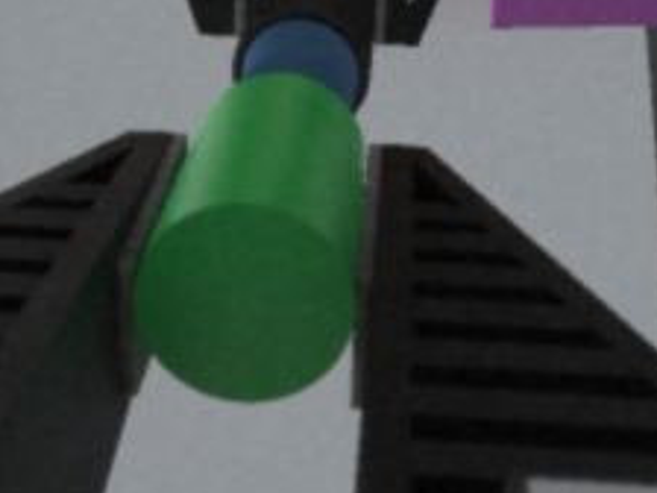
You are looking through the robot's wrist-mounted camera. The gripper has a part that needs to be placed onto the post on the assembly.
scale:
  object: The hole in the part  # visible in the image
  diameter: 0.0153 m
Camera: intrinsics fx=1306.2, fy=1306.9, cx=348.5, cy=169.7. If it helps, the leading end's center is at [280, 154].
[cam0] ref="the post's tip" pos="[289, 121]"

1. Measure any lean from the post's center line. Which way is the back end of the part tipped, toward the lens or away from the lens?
Toward the lens
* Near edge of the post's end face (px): [293, 104]
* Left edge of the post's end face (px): [271, 116]
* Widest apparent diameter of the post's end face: 38 px
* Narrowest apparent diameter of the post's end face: 34 px
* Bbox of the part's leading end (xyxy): [196, 72, 364, 231]
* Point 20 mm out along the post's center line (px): [270, 199]
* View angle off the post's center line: 23°
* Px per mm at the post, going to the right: 8.9
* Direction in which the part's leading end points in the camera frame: [0.03, -0.35, 0.93]
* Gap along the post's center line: 10.1 mm
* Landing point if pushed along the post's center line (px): [289, 117]
